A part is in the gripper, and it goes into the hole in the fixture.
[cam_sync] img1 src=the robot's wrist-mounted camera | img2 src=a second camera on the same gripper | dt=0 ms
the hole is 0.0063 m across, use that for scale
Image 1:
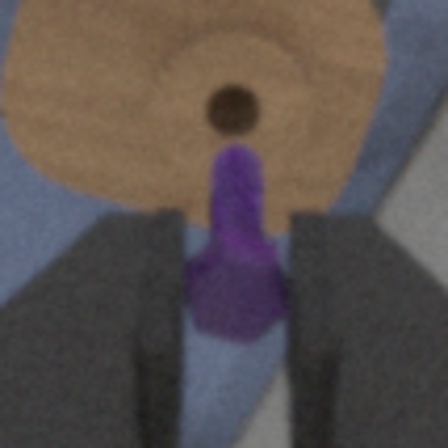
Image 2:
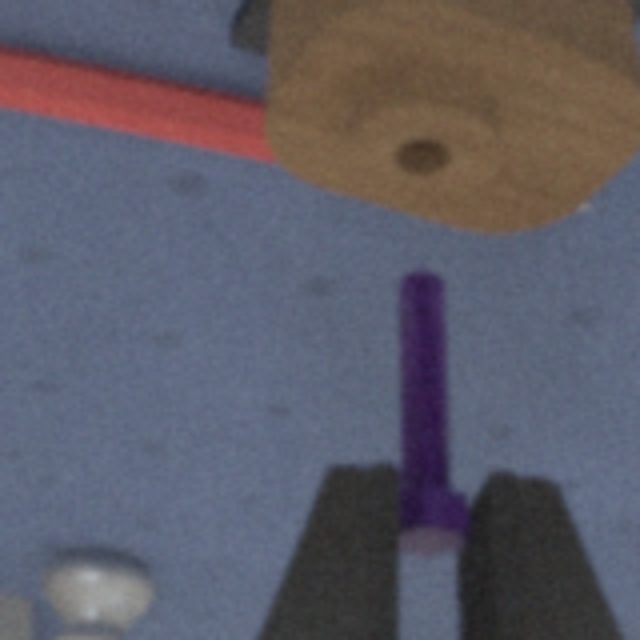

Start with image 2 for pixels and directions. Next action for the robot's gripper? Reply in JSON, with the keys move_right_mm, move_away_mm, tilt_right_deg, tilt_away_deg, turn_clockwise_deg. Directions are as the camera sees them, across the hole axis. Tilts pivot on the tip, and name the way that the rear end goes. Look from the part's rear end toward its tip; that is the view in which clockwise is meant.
{"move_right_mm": 0.4, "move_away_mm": 0.2, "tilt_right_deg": 0, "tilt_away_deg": 0, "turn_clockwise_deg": 0}
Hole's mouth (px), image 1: (233, 111)
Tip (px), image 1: (237, 166)
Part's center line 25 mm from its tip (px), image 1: (236, 279)
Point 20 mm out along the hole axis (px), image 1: (232, 178)
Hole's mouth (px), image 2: (421, 157)
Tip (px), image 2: (421, 282)
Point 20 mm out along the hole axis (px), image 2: (426, 310)
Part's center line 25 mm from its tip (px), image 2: (426, 506)
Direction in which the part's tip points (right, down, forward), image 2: [0.01, -0.87, 0.50]
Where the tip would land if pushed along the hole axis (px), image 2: (417, 156)
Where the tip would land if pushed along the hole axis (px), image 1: (237, 112)
